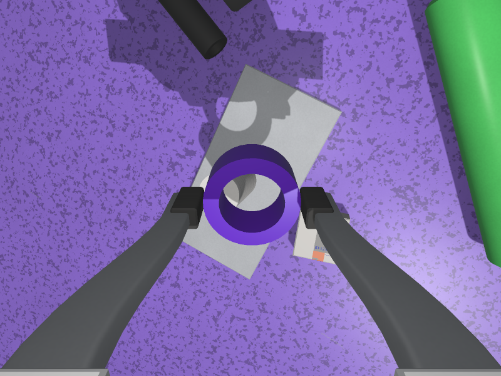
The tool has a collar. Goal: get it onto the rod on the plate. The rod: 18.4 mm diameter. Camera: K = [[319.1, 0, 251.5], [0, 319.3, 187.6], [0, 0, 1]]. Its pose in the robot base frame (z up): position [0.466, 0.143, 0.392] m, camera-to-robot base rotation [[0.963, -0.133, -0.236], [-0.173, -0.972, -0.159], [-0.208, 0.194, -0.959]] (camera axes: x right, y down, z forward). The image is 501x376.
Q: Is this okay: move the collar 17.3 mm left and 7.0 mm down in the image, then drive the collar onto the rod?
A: No. Swing the collar's tail end 12 deg left and 13 deg up in the image, pivoting on its leading end. Then make that move, and guide it straight on.

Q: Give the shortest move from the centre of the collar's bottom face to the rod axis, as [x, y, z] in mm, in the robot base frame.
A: [-18.2, -3.8, 0.0]

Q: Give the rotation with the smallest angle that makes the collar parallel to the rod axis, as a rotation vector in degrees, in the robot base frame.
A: [-15, -9, 0]

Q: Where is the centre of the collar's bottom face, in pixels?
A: (251, 185)

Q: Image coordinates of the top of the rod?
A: (218, 194)

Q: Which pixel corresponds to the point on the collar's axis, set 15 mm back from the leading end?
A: (251, 203)

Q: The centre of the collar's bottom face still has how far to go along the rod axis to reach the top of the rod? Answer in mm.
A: 11.9 mm

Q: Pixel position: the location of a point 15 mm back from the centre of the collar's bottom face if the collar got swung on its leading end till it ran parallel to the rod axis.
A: (242, 193)

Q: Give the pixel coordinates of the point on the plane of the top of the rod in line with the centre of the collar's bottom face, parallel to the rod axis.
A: (257, 180)
